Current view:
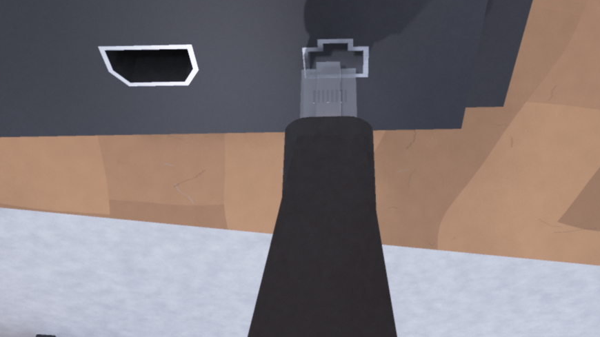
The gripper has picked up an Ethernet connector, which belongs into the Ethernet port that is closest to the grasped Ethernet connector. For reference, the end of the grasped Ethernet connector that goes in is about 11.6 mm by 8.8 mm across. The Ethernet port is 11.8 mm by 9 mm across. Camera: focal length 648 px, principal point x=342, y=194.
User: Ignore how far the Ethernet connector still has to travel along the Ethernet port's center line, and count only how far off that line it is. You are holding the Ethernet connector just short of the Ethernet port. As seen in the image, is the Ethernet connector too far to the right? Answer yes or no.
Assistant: No

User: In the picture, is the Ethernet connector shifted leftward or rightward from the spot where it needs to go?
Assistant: It's shifted leftward.

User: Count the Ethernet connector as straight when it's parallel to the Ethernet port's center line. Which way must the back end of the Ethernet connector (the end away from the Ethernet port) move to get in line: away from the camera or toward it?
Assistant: Toward it

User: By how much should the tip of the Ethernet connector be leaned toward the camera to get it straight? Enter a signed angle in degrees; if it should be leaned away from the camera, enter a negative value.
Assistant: -3°

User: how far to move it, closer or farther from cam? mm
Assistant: closer, 2.8 mm

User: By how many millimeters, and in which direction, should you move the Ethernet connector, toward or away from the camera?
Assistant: 2.8 mm toward the camera

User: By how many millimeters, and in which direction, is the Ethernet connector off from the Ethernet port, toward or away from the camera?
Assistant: 2.8 mm away from the camera
